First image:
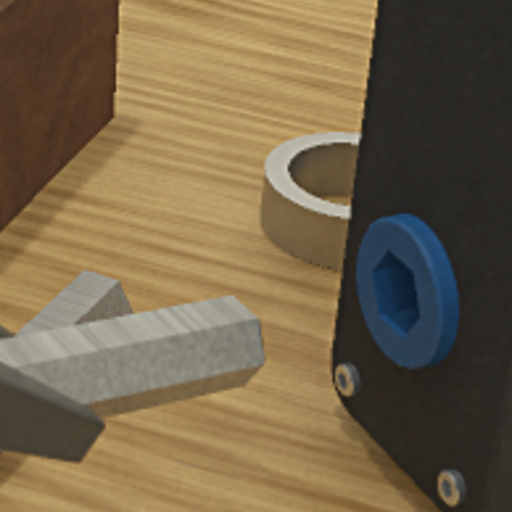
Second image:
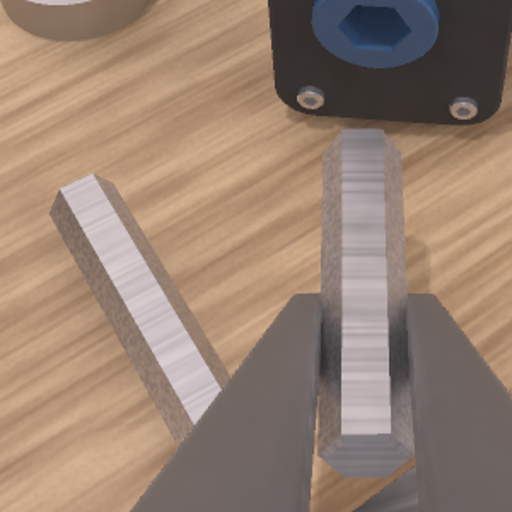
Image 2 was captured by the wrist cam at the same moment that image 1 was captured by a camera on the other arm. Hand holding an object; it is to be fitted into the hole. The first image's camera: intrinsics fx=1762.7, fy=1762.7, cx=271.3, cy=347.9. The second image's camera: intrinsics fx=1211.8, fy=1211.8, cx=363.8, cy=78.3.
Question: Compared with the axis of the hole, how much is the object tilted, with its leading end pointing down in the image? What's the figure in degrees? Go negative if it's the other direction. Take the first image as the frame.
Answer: 1

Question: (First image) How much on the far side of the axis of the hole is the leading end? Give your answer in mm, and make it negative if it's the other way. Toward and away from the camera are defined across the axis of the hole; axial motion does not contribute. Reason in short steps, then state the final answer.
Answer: The first image: leading end at (242, 339), hole at (395, 294)
The second image: leading end at (362, 149), hole at (374, 28)
Let g be the gap along the axis, d the offset away from the first image's camera, and s the offset downward in the first image
s ≈ 1.1 mm
In the first image it looks 17.0 mm out along the axis: 0.86 g + 0.52 d = 17.0
In the second image it looks 0.1 mm across the axis (right is positive): -0.75 d + 0.66 s = 0.1
Solving: g = 19.3 mm, d = 0.8 mm
Answer: 0.8

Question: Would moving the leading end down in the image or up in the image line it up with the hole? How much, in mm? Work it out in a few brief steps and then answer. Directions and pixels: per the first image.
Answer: Leading end at (242, 339), hole at (395, 294)
Gap along the axis ≈ 19.4 mm
Pushed straight in, it lands at (393, 304)
Its miss has a component of 9.7 px down in the image
Scale that way ≈ 8.93 px/mm
Offset = 9.7 / 8.93 = 1.1 mm
Answer: up, 1.1 mm

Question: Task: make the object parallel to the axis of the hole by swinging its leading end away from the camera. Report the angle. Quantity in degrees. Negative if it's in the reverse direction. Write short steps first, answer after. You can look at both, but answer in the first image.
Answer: If it were straight, the object would be seen about 64° from end-on
It's seen about 56° from end-on
Its back end leans 64 - 56 = 8° towards the camera, so its leading end points away from the camera
Answer: -8
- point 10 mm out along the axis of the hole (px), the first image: (319, 311)
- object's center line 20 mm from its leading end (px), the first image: (81, 373)
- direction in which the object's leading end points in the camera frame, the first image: [0.81, -0.17, 0.57]
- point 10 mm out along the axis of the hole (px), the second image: (368, 85)
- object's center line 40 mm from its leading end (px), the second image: (365, 437)
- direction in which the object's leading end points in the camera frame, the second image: [-0.01, -0.70, 0.71]
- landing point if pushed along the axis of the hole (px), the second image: (374, 35)

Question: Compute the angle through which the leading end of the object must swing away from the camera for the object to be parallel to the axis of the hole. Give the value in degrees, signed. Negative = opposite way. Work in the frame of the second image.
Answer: -6

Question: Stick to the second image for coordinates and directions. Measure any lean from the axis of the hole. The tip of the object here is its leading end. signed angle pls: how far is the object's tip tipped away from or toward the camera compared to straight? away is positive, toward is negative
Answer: +6°
